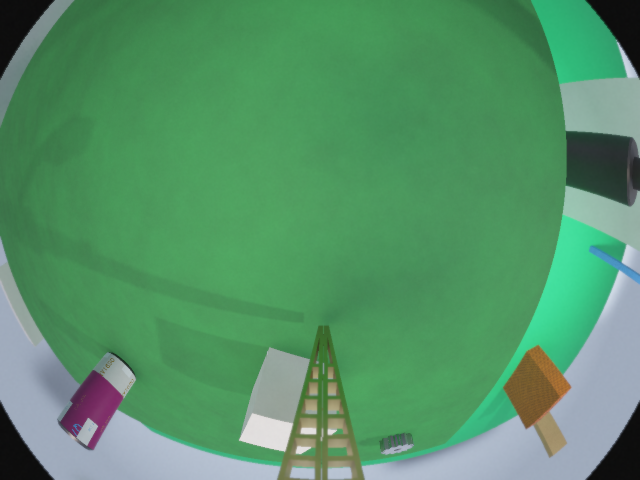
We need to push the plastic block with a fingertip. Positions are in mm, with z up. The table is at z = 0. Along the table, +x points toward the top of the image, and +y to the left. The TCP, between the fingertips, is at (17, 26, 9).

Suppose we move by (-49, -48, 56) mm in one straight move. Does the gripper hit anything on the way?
No.

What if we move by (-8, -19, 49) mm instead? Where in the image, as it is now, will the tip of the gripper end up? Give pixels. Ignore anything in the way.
(364, 411)

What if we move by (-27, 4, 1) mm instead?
(316, 361)

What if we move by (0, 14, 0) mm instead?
(299, 330)
